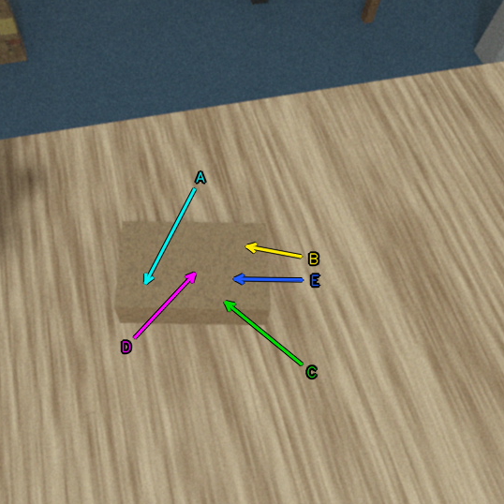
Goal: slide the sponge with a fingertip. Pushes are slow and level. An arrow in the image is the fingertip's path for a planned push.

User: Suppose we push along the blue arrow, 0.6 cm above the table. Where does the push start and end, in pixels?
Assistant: From (301, 280) to (235, 278)

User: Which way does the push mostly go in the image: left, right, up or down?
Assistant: left

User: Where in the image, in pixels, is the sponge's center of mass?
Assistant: (193, 272)

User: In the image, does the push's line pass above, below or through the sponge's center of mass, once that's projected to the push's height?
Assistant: Through it

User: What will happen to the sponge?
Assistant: It slides along with almost no turn.
